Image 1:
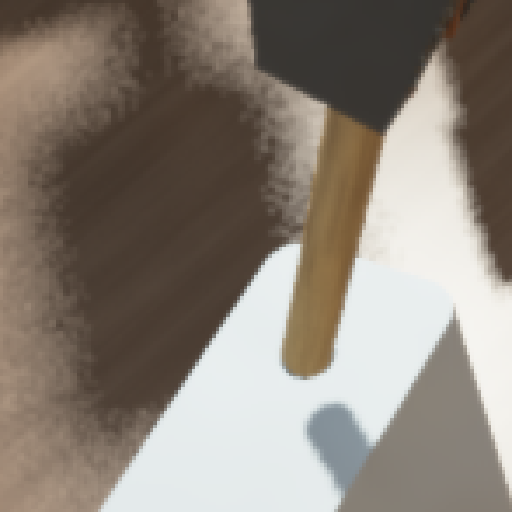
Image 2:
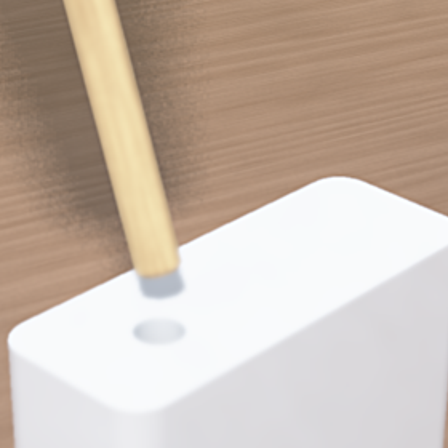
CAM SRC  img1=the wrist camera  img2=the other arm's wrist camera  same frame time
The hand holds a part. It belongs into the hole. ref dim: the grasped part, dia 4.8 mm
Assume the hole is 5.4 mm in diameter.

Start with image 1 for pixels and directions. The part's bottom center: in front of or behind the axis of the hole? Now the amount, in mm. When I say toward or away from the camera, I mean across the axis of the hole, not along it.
in front, 3.7 mm
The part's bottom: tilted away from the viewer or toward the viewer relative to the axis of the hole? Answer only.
away
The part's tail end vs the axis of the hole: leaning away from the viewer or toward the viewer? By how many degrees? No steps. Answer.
toward, 17°
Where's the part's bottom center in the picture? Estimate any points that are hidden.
(305, 356)
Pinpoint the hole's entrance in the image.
(307, 355)
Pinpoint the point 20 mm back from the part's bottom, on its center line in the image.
(326, 259)
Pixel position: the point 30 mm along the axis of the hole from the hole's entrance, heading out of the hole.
(229, 153)
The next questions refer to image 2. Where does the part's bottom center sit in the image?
(160, 272)
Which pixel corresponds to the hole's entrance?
(159, 331)
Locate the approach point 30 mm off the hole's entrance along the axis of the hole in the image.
(155, 55)
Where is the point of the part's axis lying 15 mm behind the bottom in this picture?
(123, 130)
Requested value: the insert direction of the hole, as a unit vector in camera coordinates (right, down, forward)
[-0.05, 0.88, 0.47]
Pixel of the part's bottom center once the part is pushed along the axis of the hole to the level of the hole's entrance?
(160, 312)
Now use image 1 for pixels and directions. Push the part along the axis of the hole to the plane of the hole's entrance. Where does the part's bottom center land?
(316, 385)
